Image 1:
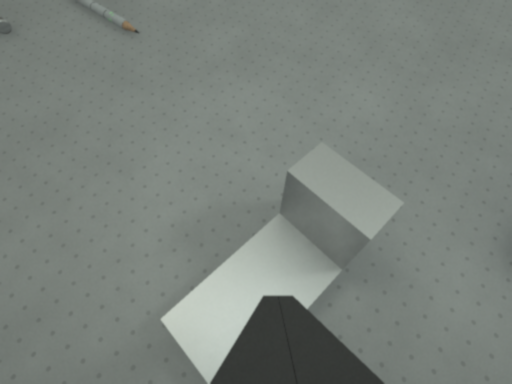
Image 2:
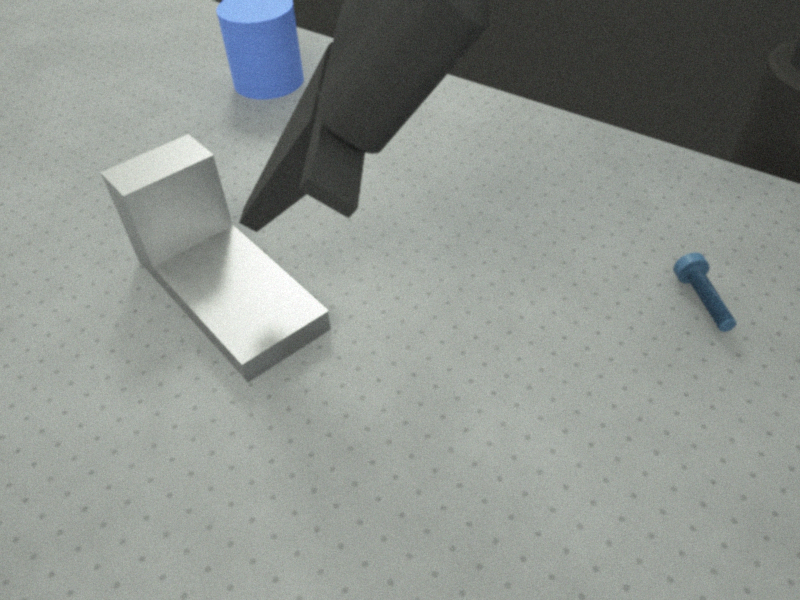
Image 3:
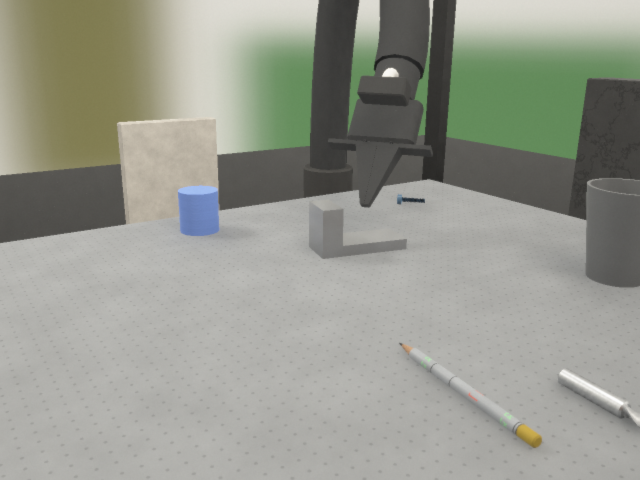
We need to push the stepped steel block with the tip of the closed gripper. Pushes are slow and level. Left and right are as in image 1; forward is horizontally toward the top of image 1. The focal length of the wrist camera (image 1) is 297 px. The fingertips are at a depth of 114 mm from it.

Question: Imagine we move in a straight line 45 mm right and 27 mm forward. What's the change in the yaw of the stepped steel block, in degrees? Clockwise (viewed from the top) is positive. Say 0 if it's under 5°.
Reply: -9

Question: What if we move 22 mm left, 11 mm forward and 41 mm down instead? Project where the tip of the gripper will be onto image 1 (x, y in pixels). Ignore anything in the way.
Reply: (228, 295)
